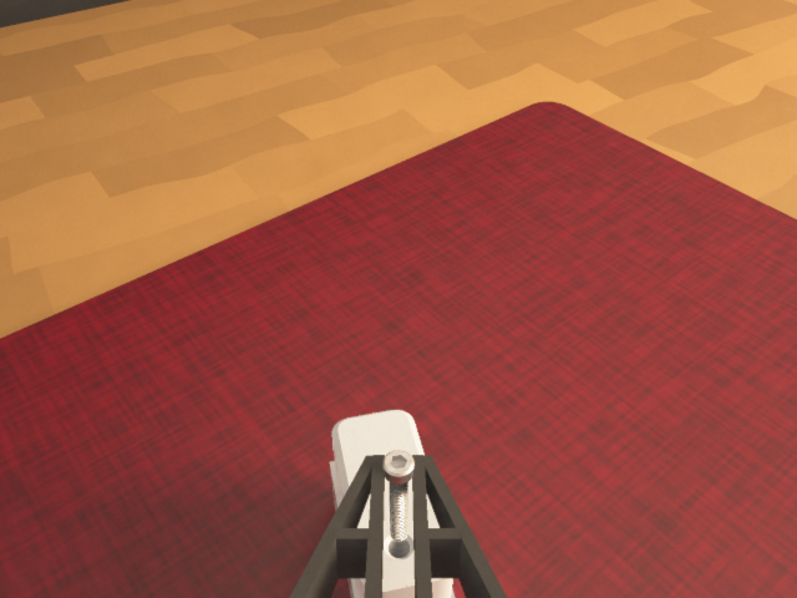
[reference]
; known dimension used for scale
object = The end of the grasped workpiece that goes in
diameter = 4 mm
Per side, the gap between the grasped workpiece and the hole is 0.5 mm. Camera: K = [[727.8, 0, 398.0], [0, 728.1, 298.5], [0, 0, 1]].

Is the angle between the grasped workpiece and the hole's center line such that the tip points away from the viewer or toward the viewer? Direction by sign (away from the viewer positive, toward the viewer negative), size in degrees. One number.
0
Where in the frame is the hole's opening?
(399, 545)
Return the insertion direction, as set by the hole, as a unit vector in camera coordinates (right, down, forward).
[0.00, 0.73, 0.68]
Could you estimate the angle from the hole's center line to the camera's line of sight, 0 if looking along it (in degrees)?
28°
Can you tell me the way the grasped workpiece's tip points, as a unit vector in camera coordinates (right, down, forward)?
[0.00, 0.73, 0.68]
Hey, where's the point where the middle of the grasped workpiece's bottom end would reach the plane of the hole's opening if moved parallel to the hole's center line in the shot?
(398, 546)
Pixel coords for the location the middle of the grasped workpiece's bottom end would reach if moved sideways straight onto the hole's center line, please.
(399, 533)
